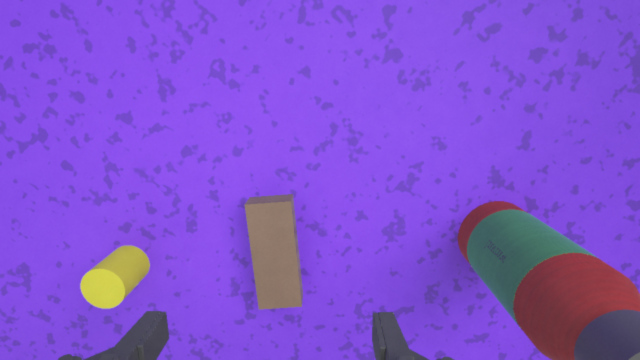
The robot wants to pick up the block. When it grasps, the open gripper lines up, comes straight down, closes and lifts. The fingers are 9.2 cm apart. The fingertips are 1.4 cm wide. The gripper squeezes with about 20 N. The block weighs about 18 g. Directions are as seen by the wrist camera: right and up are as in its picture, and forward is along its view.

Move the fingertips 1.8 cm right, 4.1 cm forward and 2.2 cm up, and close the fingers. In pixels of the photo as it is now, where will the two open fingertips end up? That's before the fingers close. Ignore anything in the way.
[229, 258] and [395, 258]

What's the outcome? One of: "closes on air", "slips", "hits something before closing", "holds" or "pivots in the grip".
holds

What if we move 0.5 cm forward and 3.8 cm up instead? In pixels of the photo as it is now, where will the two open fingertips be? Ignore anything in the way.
[172, 239] and [370, 240]
